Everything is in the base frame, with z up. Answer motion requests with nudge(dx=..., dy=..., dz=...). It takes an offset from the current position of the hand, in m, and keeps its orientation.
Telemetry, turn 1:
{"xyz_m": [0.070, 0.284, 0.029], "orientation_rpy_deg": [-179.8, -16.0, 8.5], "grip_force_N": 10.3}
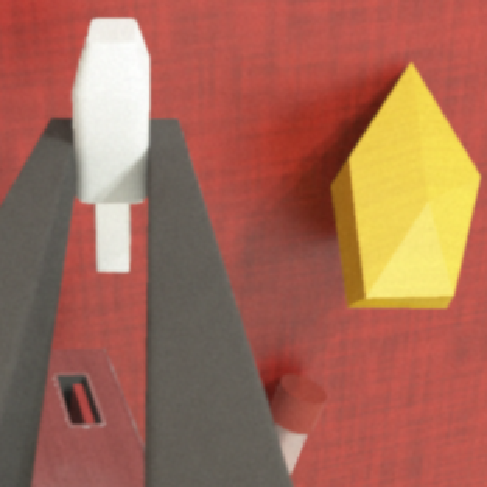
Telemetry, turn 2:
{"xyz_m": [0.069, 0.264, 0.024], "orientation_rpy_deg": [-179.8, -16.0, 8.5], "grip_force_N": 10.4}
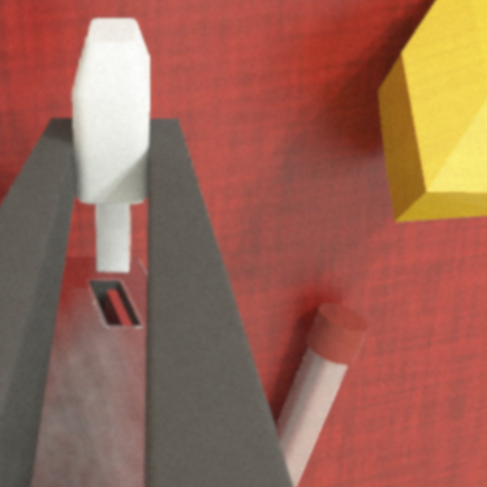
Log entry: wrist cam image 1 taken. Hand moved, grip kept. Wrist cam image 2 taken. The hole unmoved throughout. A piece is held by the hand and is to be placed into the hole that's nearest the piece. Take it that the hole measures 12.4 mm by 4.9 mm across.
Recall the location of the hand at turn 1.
[0.070, 0.284, 0.029]
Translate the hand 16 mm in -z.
nudge(dx=0.000, dy=0.000, dz=-0.016)
